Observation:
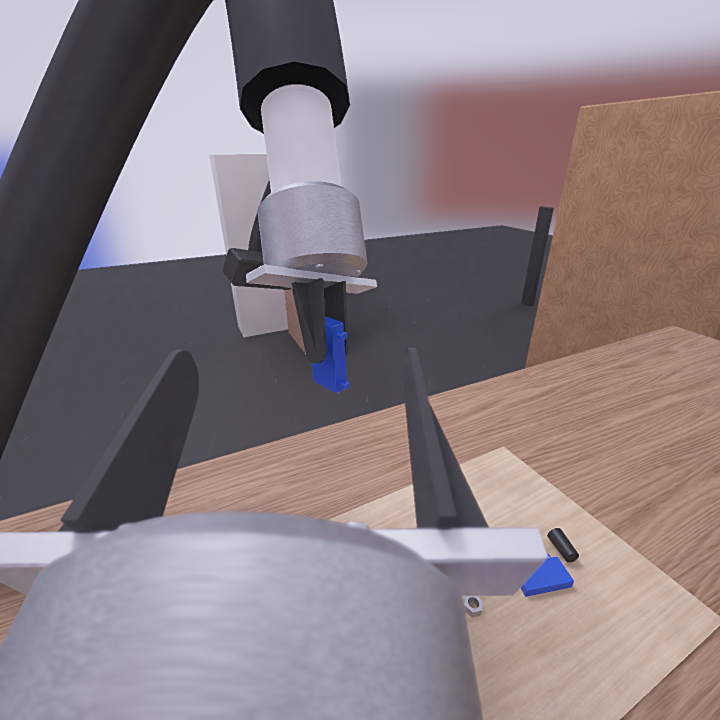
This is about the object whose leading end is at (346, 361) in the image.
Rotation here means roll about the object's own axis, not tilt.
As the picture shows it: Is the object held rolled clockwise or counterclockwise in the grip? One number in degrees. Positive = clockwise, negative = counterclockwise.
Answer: -17.2
